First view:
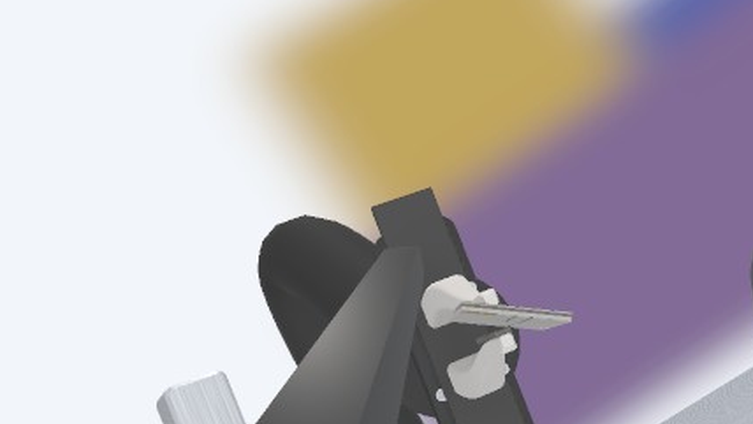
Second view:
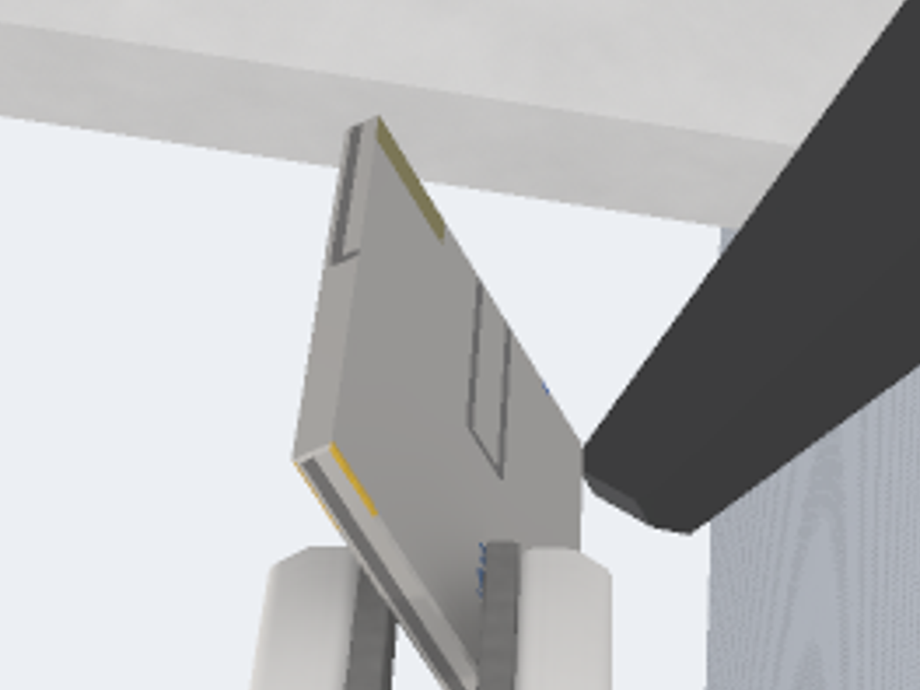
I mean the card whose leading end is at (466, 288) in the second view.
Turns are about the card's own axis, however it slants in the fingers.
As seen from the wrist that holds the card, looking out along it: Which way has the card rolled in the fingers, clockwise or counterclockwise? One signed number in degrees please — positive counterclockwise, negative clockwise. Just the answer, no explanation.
27
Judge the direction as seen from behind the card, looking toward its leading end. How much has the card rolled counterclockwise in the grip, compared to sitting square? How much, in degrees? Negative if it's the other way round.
27
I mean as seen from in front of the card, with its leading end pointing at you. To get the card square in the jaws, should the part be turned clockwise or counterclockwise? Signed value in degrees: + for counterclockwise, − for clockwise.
27
